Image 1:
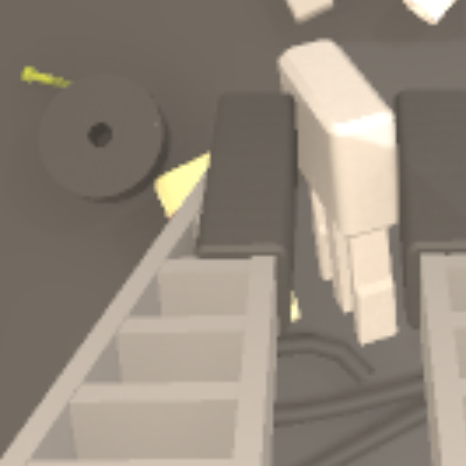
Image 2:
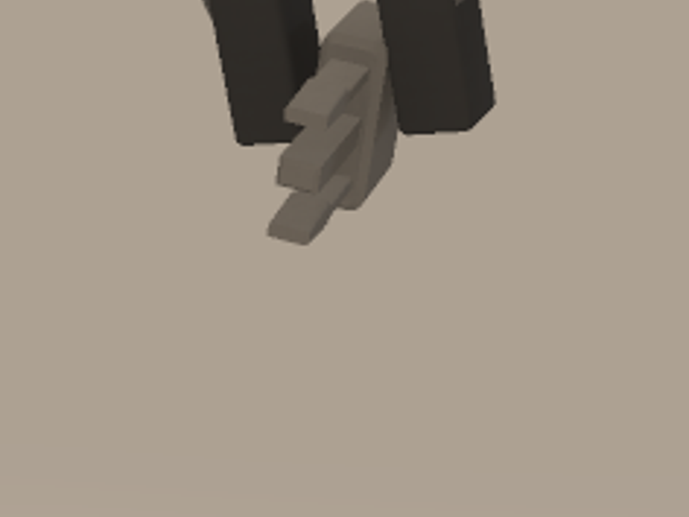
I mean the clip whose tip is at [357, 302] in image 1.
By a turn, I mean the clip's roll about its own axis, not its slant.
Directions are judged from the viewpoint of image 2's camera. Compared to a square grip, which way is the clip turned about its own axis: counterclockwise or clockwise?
clockwise
